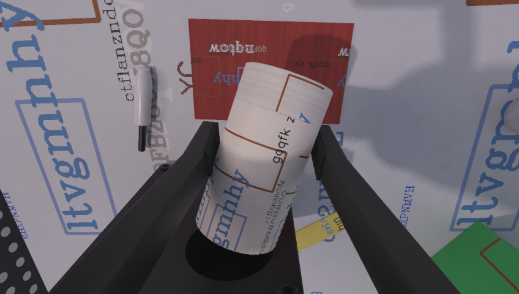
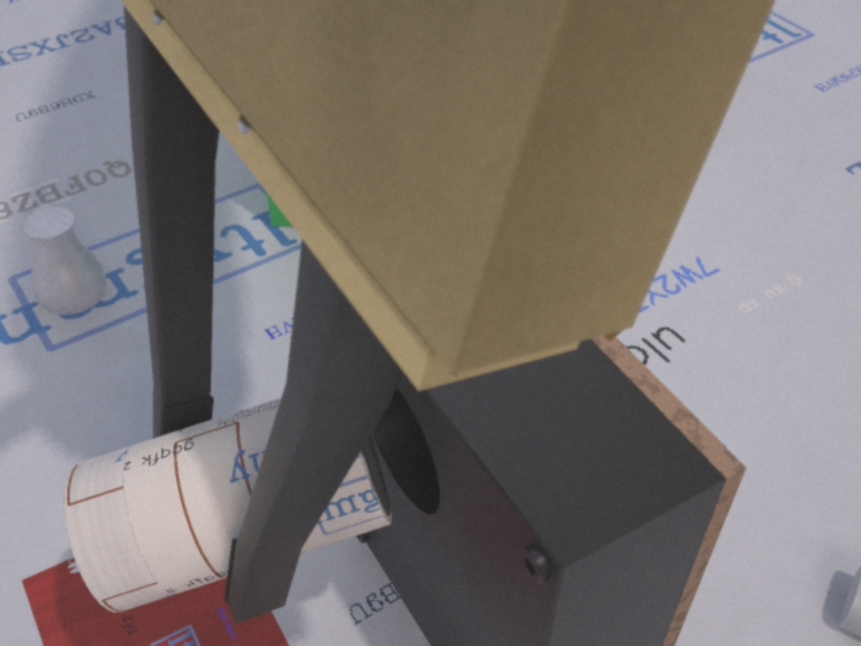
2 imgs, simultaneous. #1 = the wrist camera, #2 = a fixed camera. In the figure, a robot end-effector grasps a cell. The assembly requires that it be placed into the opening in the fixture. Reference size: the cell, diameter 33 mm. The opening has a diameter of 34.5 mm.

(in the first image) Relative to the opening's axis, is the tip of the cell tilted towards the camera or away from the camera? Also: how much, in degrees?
towards, 11 deg
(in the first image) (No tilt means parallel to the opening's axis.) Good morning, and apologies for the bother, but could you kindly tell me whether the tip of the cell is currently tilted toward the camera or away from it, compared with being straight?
Toward
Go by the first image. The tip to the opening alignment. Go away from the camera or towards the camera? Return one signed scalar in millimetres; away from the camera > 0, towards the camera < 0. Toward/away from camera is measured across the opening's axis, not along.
-1.5
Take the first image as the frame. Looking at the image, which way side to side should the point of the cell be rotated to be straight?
Right
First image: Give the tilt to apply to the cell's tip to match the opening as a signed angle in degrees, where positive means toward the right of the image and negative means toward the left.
+19°
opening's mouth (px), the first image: [230, 244]
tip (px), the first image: [236, 229]
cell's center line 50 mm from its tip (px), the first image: [279, 107]
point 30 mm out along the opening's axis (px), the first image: [228, 177]
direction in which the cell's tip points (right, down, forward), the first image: [-0.32, 0.94, 0.14]
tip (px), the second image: [368, 449]
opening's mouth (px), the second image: [398, 440]
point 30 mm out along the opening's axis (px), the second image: [270, 499]
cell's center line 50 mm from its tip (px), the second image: [148, 521]
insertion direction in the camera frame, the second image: [0.86, -0.36, 0.36]
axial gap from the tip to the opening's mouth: 6.1 mm
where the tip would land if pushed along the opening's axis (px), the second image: [393, 438]
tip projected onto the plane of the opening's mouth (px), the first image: [236, 241]
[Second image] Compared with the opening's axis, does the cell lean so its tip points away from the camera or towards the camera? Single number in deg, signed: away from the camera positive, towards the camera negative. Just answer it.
-21
